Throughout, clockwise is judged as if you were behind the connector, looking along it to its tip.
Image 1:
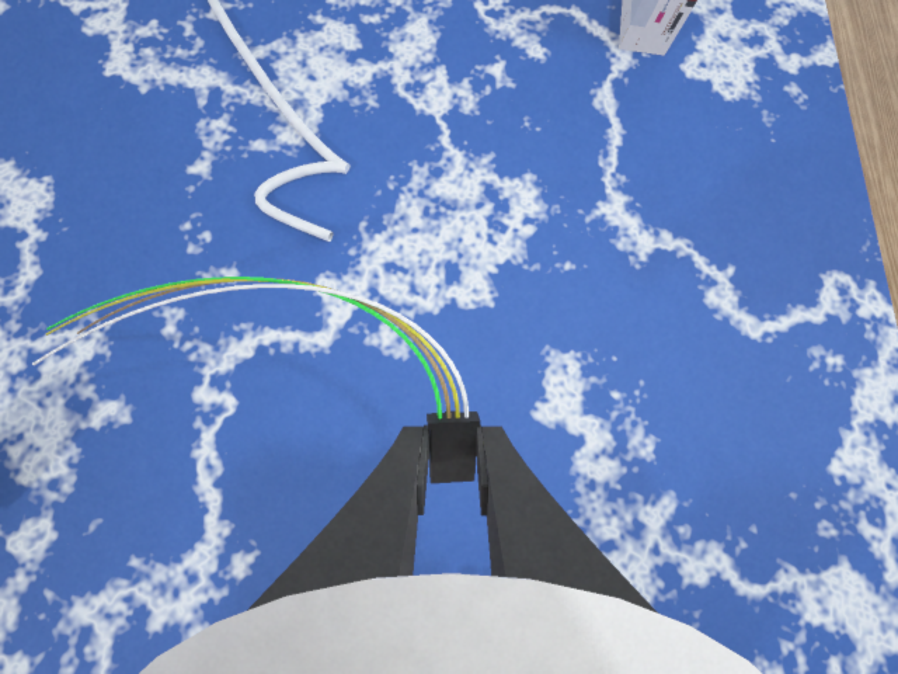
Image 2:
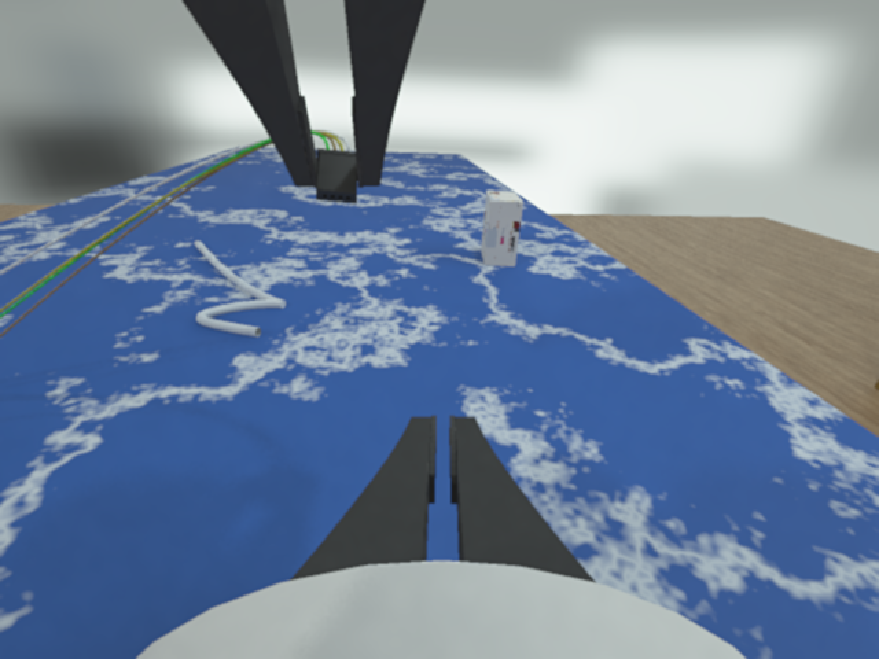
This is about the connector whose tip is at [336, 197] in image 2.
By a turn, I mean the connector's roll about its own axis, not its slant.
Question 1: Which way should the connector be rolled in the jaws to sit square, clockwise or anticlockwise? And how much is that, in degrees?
clockwise, 7°

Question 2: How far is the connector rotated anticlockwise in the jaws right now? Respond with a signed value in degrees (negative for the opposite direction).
7
